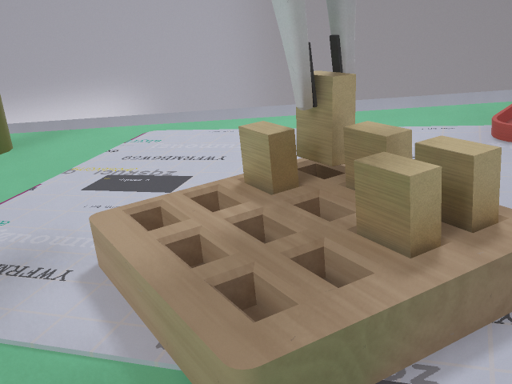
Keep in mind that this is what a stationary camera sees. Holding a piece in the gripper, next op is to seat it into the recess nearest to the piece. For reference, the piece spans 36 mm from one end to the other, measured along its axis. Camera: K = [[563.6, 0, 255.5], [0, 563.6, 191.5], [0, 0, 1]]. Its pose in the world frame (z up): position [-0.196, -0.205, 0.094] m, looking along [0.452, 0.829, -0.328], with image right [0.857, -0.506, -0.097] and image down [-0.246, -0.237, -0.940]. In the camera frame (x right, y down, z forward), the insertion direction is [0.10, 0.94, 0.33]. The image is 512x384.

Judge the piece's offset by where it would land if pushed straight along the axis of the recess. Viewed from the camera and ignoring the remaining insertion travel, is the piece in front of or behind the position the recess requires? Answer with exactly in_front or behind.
in_front
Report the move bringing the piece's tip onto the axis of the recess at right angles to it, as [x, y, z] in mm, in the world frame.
[0.4, 4.3, 0.0]
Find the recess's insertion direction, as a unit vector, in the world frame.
[0.00, 0.00, -1.00]
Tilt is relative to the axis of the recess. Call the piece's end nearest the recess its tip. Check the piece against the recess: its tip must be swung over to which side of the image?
Right
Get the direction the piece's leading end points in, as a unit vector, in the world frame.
[-0.07, 0.00, -1.00]
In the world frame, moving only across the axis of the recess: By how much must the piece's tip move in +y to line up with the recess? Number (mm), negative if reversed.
+4.3
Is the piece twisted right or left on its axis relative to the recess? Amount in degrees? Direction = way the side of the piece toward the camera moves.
right, 3°
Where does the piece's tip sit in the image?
x=324, y=159
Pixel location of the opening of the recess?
x=320, y=167
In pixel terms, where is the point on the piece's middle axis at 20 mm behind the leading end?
x=324, y=112
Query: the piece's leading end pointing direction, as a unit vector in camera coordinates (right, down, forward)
[0.03, 0.95, 0.29]
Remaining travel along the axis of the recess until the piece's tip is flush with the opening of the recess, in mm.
5.0 mm
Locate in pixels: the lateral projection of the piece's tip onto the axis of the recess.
x=319, y=157
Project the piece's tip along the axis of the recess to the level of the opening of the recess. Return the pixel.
x=325, y=170
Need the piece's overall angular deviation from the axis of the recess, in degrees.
4°
